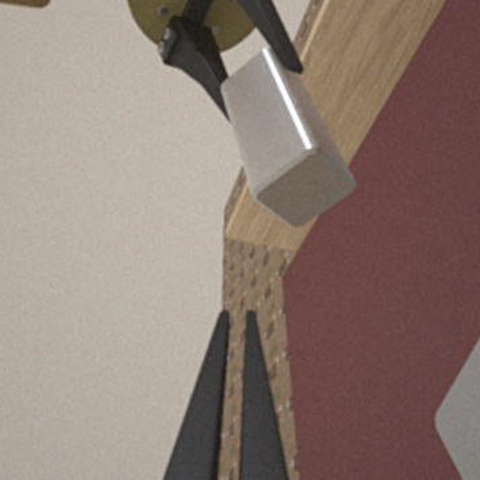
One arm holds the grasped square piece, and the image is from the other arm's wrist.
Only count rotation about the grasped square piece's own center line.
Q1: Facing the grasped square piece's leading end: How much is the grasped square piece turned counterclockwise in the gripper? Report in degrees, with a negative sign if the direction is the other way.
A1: -23
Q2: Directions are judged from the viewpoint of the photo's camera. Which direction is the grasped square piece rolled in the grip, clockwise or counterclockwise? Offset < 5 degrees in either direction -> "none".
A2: Clockwise
